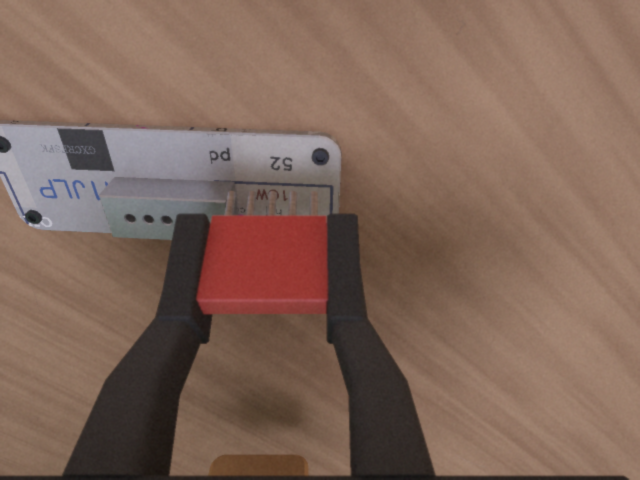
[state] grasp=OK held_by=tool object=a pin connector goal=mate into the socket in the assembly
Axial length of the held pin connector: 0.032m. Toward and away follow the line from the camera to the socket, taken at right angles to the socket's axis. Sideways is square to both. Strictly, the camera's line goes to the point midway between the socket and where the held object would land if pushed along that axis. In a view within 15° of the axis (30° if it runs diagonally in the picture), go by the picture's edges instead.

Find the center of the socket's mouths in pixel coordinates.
[166, 220]
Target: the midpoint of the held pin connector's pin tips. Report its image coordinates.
[273, 193]
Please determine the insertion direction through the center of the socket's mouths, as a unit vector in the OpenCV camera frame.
[0.06, -0.60, 0.80]
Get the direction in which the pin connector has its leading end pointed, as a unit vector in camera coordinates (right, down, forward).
[0.00, -0.80, 0.59]
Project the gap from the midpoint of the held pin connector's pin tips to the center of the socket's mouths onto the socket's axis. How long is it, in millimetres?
2.9 mm
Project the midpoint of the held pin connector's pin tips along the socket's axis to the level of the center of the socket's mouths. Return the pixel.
[274, 187]
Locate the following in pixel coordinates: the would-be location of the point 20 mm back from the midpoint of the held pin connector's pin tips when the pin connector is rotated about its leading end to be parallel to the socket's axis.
[259, 242]
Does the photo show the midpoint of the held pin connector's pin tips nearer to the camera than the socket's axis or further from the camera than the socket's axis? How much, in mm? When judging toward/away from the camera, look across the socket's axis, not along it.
24.1 mm nearer
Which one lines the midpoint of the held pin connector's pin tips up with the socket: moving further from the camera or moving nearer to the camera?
Further
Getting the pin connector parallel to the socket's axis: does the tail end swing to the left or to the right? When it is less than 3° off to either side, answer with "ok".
Left
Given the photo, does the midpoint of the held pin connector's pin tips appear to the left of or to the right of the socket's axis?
Right
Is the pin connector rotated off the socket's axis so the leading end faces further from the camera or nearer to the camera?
Nearer
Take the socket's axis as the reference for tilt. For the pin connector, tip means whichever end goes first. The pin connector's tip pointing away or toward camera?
toward
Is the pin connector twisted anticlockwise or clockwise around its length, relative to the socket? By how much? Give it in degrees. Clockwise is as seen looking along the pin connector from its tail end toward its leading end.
0°
